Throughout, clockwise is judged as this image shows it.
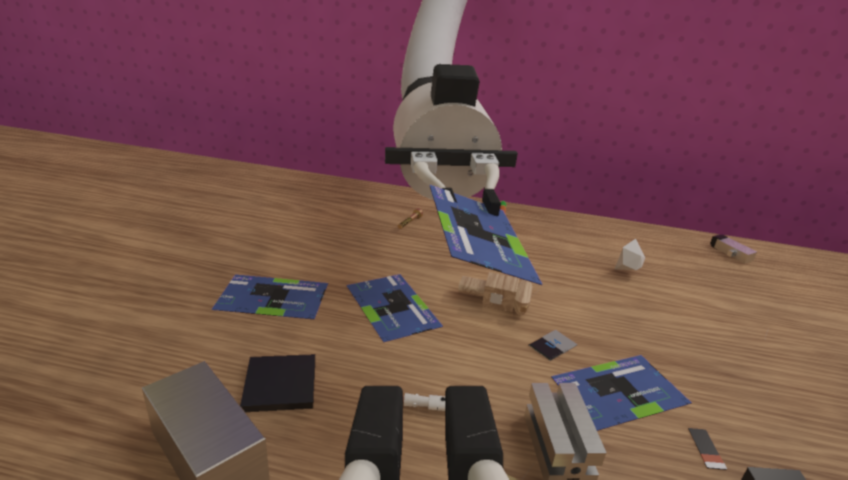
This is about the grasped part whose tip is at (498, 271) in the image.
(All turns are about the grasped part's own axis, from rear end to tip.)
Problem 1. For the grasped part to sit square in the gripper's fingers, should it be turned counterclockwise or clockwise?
Counterclockwise
